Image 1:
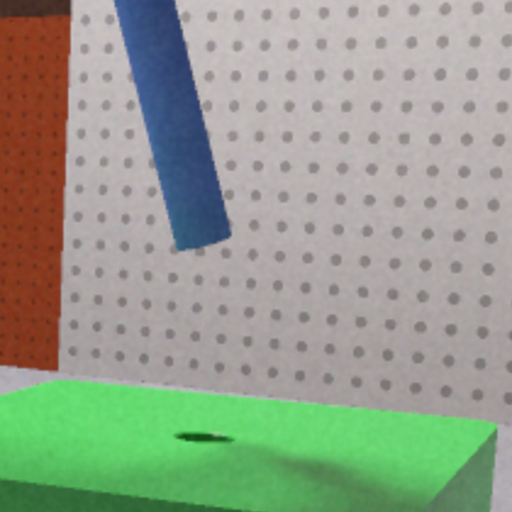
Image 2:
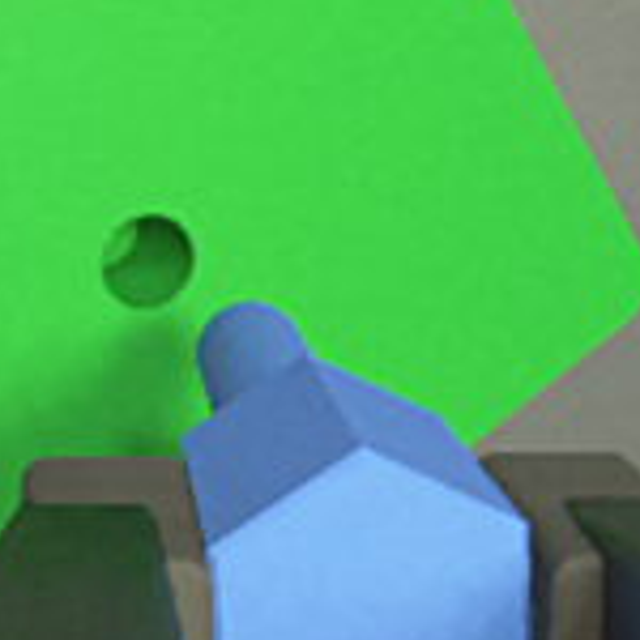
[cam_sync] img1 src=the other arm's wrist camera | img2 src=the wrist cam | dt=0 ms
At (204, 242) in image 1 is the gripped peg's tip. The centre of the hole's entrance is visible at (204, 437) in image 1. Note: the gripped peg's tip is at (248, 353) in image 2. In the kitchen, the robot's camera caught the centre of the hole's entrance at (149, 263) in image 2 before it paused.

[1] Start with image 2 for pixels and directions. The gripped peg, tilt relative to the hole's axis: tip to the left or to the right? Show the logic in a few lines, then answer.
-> Tip at (248, 353)
50 mm back along its center line: (319, 509)
If it were straight, that would be at (526, 560)
The difference has a component of 195.3 px to the left
At about 13.38 px/mm, that's 195.3 / 13.38 = 14.6 mm
Its back end leans asin(14.6 / 50) = 17° that way, so its tip points to the right
So: right
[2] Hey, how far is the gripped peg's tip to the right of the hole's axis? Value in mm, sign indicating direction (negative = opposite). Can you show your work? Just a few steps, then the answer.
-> Tip at (248, 353), hole at (149, 263)
Gap along the axis ≈ 34.7 mm
Pushed straight in, it lands at (128, 264)
Its miss has a component of 20.8 px to the left
Scale that way ≈ 8.58 px/mm
Offset = 20.8 / 8.58 = 2.4 mm
So: -2.4
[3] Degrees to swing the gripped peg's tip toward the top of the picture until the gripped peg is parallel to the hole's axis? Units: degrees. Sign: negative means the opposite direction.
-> 6
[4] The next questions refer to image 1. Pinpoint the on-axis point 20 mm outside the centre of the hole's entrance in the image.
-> (210, 326)
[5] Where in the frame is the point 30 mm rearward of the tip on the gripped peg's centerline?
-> (162, 72)
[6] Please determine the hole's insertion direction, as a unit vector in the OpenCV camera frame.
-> [-0.03, 0.99, 0.16]
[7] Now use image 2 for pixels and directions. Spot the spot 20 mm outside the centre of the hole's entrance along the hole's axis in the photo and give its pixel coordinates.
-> (215, 311)
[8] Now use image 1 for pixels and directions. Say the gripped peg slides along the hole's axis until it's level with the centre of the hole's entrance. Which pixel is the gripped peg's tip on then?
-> (193, 437)
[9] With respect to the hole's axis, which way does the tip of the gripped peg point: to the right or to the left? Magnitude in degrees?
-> right, 17°
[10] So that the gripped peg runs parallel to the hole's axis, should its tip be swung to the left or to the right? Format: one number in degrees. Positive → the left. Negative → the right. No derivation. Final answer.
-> 17
